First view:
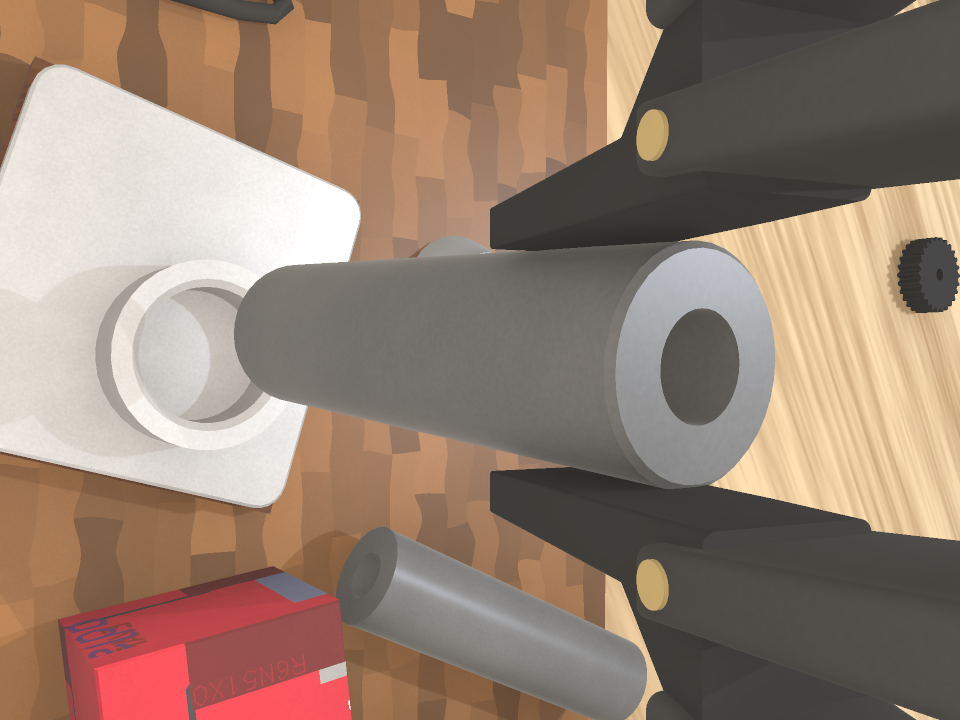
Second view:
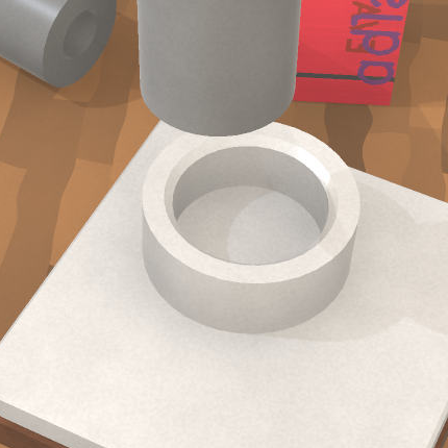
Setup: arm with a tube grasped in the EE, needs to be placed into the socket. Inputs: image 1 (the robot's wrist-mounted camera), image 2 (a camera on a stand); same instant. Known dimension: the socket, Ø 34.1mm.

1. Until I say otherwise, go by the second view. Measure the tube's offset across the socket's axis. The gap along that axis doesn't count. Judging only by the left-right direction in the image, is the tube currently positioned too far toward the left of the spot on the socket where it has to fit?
Yes
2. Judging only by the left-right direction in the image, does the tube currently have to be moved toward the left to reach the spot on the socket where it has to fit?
No
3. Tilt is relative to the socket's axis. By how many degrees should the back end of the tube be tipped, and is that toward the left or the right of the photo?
2°, toward the right.
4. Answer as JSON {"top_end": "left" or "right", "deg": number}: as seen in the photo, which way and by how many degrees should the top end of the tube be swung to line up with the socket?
{"top_end": "right", "deg": 2}
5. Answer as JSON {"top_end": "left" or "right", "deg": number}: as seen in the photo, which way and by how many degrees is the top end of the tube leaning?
{"top_end": "left", "deg": 2}
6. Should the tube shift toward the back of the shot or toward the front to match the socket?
Toward the back
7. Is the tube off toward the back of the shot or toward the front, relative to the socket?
Toward the front
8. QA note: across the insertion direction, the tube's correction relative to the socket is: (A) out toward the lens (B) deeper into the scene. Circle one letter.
B
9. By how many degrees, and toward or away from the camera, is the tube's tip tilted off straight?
4 degrees, toward the camera.
